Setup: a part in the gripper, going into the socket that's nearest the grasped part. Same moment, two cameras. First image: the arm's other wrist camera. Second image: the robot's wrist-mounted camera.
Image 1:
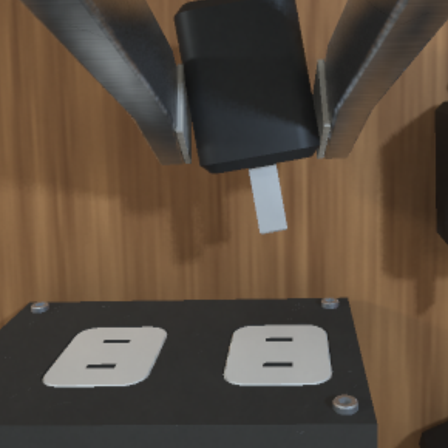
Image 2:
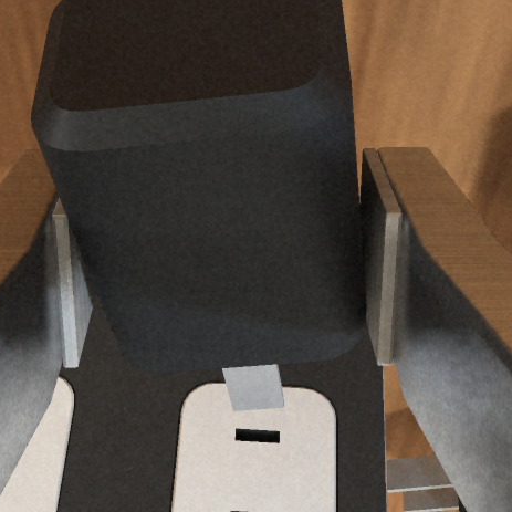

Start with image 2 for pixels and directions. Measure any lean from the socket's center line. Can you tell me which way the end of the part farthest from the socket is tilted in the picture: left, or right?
Left

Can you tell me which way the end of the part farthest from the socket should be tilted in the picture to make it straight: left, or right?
Right

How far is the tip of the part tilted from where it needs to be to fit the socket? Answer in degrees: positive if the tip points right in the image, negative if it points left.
+8°

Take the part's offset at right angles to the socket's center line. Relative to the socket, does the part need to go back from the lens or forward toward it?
Forward toward the lens, 4.1 mm.

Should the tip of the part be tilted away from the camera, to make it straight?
Yes

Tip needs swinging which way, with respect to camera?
Away from the camera.

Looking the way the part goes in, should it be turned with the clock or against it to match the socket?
With it

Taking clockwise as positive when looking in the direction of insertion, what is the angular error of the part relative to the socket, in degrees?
-4°

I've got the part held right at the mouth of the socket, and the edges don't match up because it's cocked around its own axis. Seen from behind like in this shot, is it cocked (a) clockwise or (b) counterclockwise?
b
